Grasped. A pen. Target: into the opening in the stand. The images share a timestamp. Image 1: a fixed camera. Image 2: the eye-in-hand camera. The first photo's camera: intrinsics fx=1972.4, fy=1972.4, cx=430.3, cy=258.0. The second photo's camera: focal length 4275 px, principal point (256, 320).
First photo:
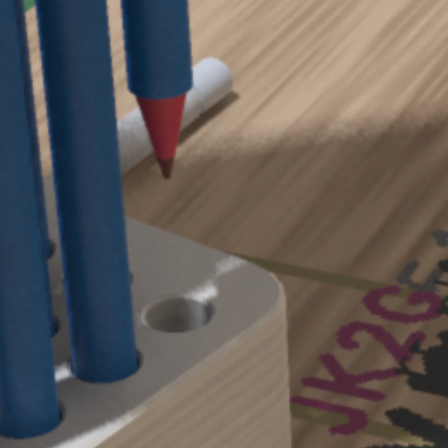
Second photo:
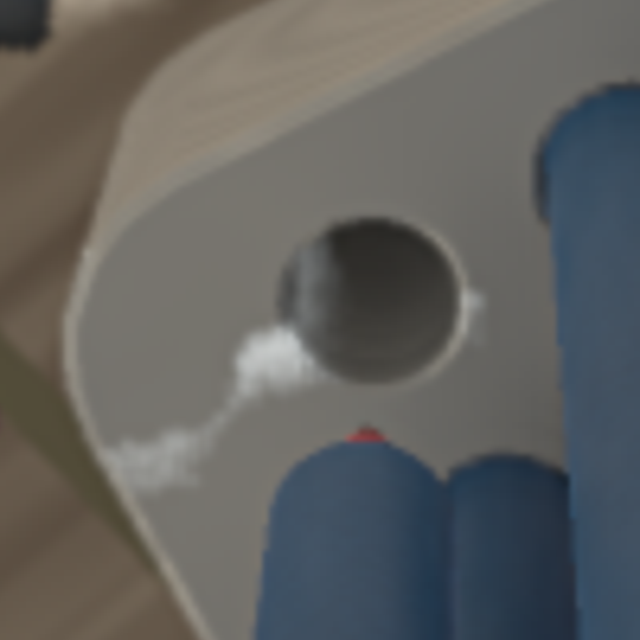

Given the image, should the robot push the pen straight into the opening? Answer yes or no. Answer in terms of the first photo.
Yes. It's lined up and straight, so push it straight in.
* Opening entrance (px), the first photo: (178, 312)
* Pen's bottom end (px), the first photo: (167, 177)
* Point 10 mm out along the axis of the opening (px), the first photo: (173, 244)
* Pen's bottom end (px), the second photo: (367, 434)
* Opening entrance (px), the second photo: (373, 304)
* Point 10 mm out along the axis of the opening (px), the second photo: (369, 367)
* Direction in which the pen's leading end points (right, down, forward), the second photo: [0.04, -0.29, 0.96]
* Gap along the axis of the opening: 19 mm
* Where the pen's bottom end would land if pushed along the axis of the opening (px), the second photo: (376, 307)
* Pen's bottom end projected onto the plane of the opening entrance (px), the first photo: (176, 312)
